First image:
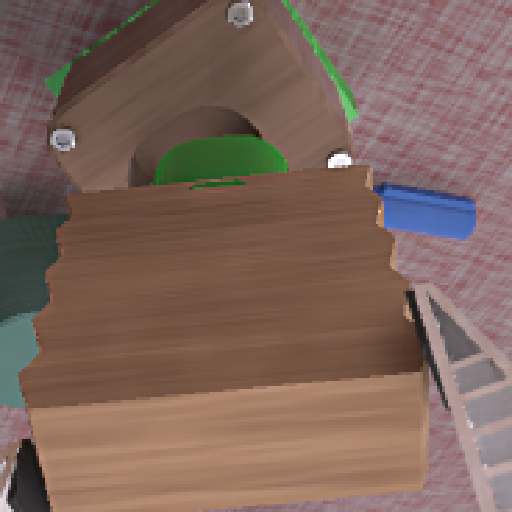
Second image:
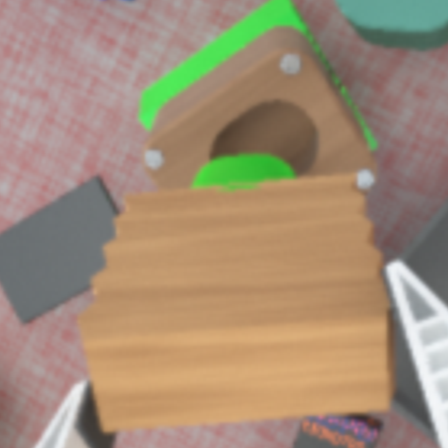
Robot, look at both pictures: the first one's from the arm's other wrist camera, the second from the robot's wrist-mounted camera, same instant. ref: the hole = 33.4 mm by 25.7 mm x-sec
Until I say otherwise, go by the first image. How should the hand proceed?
Twist the gripped part 29° counterclockwise, as seen from its tail end. Shift the gripped part 0.54 cm left and 0.51 cm to the far side. Then slide it straight in.
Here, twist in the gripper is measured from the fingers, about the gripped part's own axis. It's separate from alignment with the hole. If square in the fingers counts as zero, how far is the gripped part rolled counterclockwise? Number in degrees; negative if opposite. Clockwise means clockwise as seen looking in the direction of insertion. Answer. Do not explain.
-18
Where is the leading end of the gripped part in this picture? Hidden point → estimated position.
[221, 183]
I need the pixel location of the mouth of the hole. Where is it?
[197, 170]
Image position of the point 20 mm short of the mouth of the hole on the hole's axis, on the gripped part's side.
[196, 206]
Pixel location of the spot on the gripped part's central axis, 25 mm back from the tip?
[223, 234]
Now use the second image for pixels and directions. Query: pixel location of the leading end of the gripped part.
[245, 191]
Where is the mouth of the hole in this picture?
[264, 151]
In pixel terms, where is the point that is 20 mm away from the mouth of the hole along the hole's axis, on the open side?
[265, 174]
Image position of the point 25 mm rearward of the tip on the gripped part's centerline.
[244, 226]
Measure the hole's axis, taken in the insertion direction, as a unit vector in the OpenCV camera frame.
[0.00, -0.52, 0.86]
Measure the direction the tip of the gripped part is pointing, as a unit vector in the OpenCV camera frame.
[0.01, -0.51, 0.86]
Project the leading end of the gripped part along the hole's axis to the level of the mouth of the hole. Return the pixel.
[245, 167]
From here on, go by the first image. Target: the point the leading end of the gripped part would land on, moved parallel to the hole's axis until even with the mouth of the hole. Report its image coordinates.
[220, 149]
